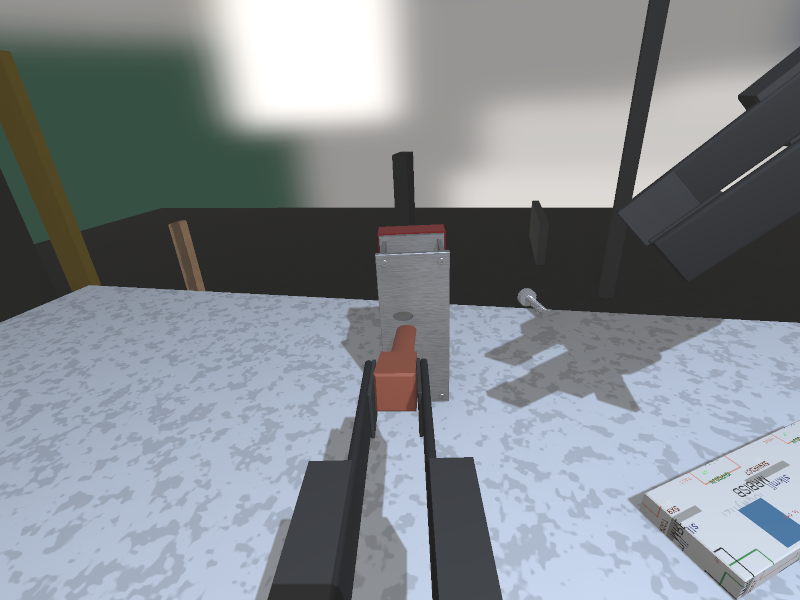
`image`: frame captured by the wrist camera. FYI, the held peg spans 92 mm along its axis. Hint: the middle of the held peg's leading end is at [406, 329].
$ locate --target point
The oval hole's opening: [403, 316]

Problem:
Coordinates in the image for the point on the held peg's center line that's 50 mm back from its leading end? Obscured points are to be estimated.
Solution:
[401, 357]
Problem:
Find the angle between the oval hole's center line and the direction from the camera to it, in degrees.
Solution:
27°
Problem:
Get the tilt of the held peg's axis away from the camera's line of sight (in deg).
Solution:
18°
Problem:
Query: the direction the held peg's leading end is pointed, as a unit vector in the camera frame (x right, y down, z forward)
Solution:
[0.07, -0.23, 0.97]
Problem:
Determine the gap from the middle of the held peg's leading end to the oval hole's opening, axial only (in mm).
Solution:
11.7 mm
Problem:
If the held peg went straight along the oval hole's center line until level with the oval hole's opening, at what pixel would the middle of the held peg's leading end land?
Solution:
[406, 321]
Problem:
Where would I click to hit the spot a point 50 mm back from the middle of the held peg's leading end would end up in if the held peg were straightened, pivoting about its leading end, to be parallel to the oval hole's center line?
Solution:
[406, 374]
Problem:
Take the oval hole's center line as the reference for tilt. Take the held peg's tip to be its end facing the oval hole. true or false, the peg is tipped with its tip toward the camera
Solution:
false
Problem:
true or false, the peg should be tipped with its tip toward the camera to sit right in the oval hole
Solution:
true
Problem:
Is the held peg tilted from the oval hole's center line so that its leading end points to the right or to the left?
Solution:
Right
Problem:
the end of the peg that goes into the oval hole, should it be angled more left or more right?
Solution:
left
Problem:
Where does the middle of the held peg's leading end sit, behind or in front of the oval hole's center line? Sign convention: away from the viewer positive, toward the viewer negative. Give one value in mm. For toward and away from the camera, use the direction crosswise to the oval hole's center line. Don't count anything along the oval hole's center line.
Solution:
3.7
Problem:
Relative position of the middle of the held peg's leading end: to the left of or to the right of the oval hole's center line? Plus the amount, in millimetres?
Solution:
Right, 2.3 mm
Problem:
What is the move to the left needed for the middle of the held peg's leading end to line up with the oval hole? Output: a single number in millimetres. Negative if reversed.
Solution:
2.3
